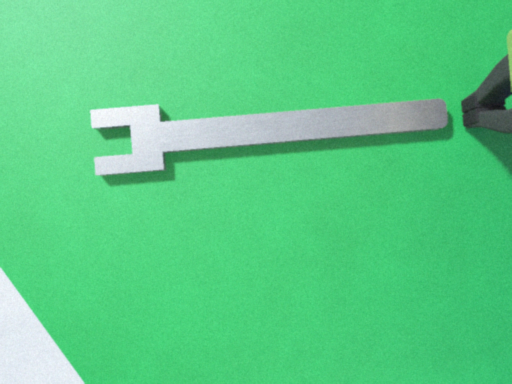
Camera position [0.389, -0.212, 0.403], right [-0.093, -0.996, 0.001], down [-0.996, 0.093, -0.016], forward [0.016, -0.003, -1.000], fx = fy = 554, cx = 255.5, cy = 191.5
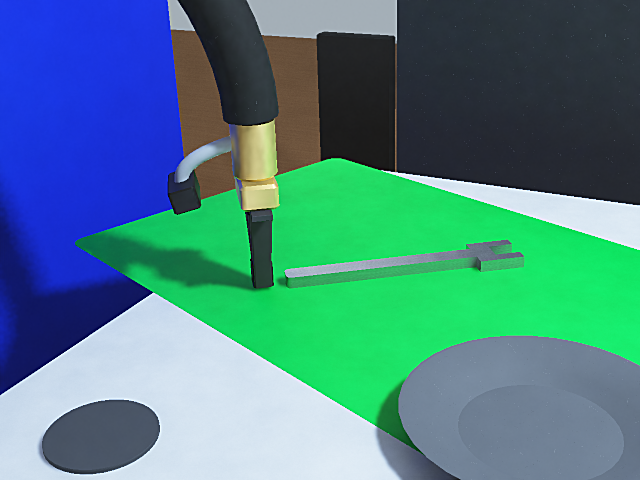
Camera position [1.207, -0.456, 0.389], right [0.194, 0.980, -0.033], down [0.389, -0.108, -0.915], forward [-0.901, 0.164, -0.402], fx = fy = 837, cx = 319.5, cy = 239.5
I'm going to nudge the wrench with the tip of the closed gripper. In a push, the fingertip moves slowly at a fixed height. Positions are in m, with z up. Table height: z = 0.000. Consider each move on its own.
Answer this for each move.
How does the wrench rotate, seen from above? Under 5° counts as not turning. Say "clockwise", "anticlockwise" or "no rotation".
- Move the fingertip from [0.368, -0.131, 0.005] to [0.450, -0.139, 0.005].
clockwise
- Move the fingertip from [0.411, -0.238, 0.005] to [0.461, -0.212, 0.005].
anticlockwise
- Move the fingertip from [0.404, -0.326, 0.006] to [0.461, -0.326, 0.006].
anticlockwise
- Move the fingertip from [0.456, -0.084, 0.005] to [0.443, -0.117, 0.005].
no rotation
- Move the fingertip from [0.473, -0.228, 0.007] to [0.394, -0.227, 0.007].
clockwise
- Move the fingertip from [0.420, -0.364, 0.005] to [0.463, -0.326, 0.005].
anticlockwise
